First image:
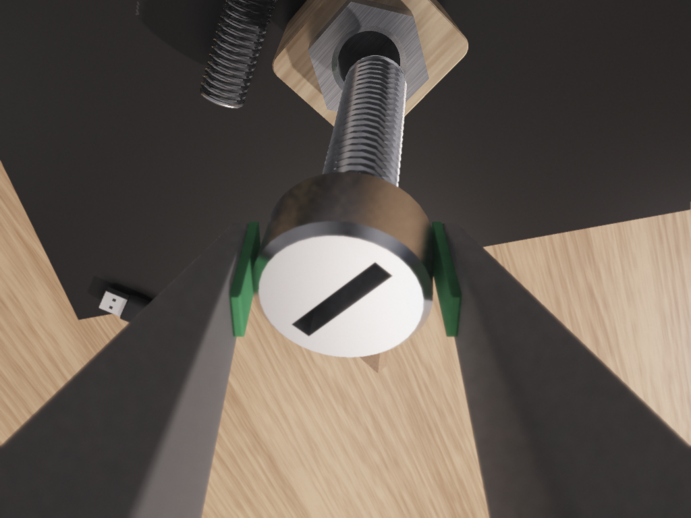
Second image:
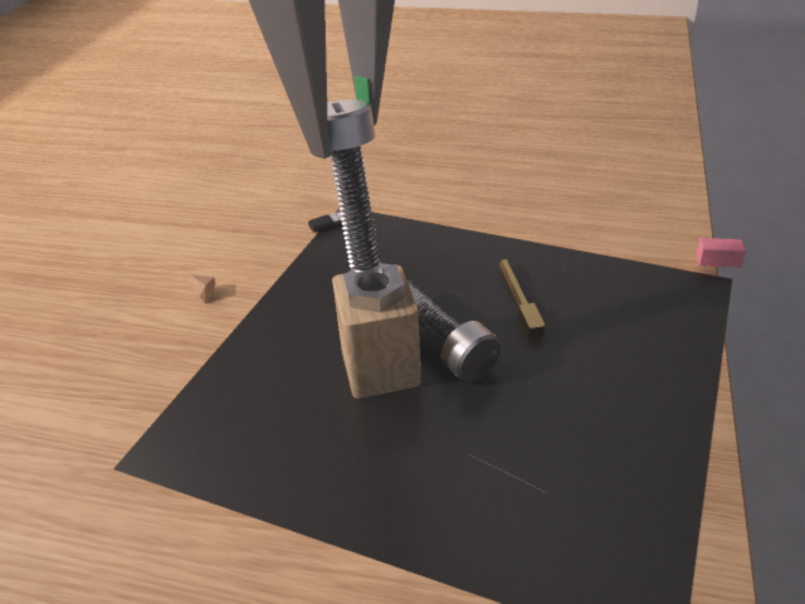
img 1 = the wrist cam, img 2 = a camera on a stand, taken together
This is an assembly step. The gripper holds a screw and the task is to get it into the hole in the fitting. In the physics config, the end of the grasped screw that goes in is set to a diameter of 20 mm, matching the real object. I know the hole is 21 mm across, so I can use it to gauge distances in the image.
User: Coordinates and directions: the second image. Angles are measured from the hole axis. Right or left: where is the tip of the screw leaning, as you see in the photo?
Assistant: right
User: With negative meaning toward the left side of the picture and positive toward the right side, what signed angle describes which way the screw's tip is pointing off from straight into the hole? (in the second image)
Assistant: +4.0°
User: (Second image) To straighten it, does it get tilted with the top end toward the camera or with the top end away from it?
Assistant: Top toward
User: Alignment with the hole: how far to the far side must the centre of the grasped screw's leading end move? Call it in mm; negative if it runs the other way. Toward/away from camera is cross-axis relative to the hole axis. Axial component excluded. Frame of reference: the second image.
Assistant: -1
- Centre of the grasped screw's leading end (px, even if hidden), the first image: [376, 83]
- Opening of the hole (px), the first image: [369, 64]
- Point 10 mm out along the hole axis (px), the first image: [370, 72]
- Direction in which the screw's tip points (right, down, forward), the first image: [0.11, -0.64, 0.76]
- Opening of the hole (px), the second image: [373, 279]
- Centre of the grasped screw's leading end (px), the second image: [365, 266]
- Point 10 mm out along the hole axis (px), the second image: [372, 267]
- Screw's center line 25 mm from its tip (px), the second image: [359, 230]
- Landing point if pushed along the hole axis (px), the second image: [367, 279]
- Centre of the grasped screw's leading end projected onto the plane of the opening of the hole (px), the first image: [374, 75]
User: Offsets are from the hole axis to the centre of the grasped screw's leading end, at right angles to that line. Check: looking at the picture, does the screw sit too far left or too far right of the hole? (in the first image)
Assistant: Too far right
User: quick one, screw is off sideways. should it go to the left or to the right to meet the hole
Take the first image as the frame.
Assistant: to the left
